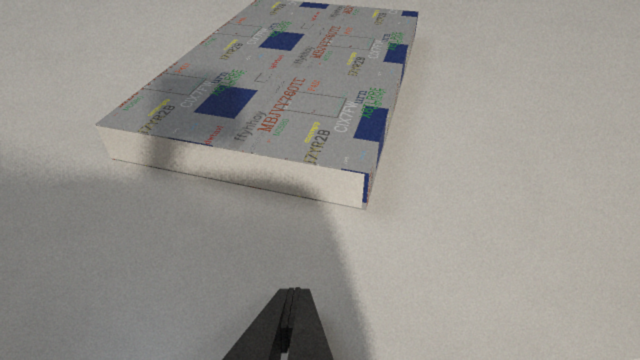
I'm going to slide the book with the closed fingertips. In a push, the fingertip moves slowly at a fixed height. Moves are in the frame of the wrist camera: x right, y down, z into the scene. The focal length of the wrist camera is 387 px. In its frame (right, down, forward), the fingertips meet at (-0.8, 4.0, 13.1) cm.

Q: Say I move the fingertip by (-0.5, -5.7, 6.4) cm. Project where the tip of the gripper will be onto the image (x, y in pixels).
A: (294, 145)

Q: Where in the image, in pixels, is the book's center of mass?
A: (295, 71)

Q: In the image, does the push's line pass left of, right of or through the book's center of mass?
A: Through it

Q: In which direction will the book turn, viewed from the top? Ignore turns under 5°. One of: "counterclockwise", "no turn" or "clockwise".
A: no turn

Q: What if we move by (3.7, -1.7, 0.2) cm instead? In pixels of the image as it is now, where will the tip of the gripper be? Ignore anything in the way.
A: (403, 247)
